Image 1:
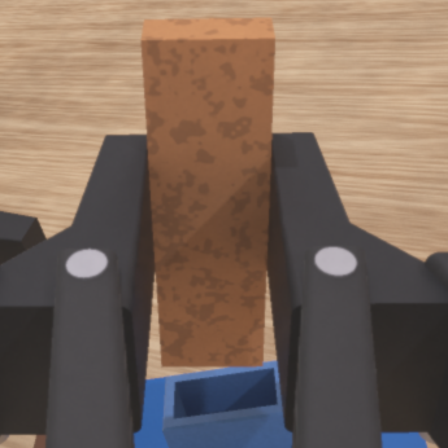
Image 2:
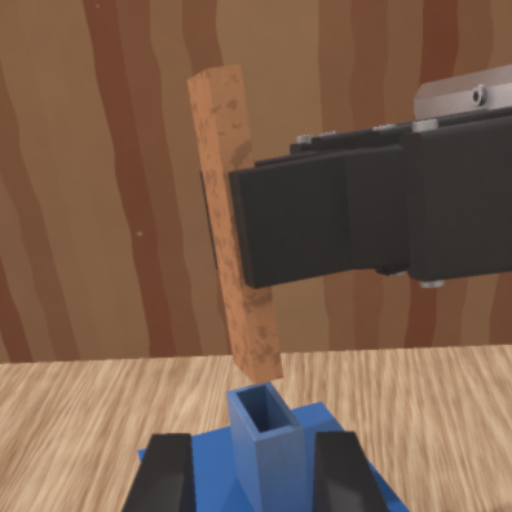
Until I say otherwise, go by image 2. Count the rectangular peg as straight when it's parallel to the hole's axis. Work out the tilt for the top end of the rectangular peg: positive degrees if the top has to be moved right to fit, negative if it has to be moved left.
+3°

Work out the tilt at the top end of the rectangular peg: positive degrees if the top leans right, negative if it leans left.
-3°

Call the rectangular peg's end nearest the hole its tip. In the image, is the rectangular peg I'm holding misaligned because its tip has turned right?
Yes

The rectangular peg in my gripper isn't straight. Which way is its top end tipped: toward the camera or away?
Away from the camera.

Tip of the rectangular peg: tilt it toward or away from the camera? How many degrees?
Away, 11°
